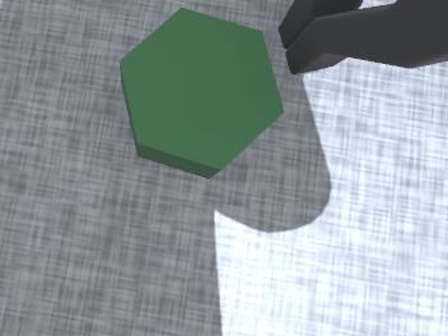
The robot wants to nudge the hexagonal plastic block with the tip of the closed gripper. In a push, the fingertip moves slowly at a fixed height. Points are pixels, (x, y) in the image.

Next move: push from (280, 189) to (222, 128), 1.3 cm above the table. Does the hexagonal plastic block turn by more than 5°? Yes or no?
No
